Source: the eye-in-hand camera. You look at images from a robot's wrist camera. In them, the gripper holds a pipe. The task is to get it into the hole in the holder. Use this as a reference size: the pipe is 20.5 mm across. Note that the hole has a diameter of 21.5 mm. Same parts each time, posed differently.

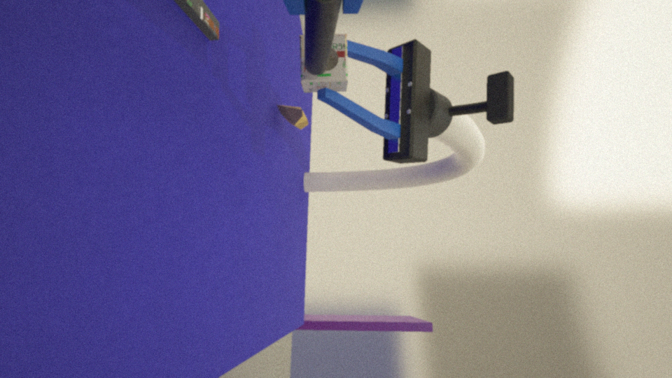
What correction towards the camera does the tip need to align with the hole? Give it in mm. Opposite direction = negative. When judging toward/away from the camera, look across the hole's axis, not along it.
-6.9
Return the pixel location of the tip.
(316, 63)
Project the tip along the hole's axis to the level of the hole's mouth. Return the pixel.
(316, 67)

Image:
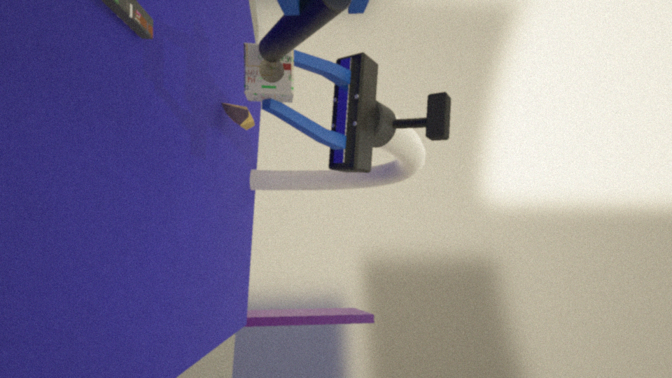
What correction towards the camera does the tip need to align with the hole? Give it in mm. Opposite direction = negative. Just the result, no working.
12.6
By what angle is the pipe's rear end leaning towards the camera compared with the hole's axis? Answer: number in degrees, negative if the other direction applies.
5
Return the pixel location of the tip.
(270, 49)
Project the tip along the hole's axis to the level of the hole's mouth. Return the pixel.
(271, 55)

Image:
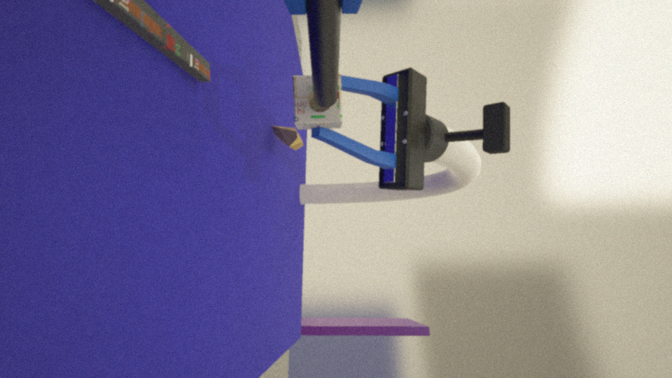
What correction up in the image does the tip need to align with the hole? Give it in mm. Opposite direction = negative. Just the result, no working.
-0.5
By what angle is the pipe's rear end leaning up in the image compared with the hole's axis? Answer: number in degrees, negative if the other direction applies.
20
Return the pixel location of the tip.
(325, 96)
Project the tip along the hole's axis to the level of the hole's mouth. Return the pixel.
(325, 99)

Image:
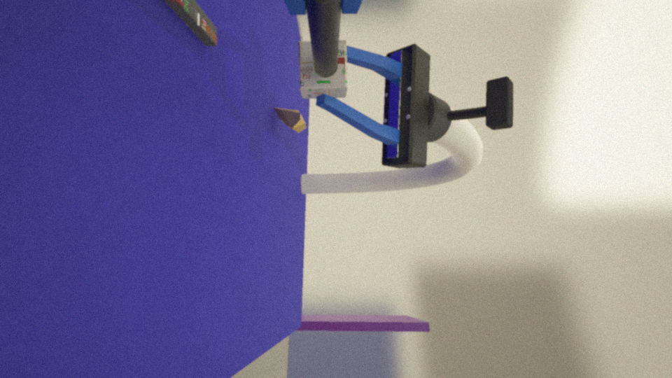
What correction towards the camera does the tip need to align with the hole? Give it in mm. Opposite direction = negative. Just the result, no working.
0.0
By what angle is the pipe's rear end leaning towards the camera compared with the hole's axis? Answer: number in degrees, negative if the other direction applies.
0
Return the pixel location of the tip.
(325, 63)
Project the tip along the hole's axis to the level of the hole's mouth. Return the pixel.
(325, 65)
